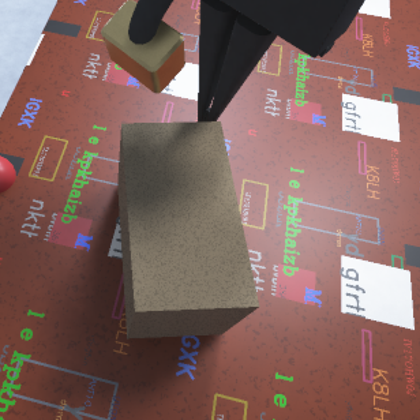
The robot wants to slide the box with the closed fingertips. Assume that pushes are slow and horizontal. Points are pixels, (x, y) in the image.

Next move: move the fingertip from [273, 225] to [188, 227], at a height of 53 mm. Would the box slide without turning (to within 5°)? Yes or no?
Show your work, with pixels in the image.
In the image, it goes mostly left.
The center of mass is at [173, 231]. Projected to the push's height, it's at [175, 226].
The push's line passes through the center of mass.
Pushing left, through the center of mass, slides it with almost no turn.
Answer: Yes
